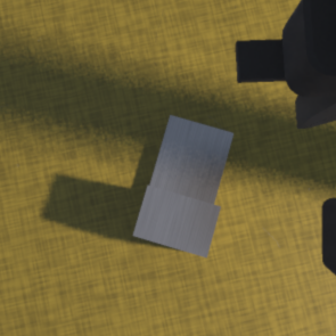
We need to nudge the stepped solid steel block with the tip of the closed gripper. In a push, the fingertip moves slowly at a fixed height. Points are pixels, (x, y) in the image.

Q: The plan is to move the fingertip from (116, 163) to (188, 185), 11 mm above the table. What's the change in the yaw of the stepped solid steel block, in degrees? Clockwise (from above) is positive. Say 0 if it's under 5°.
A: 33
